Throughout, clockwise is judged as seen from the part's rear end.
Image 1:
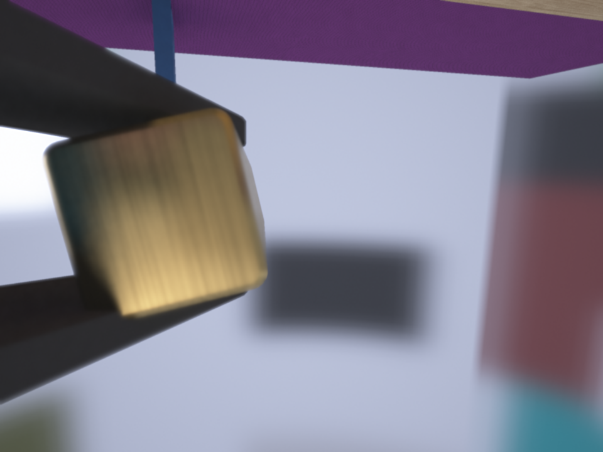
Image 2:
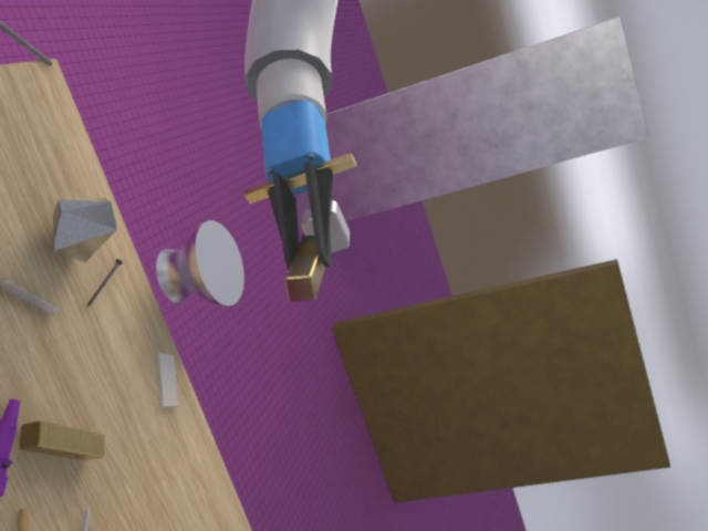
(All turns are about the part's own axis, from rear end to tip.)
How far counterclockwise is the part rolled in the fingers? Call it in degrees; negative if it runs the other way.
13
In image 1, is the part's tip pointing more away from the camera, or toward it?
away
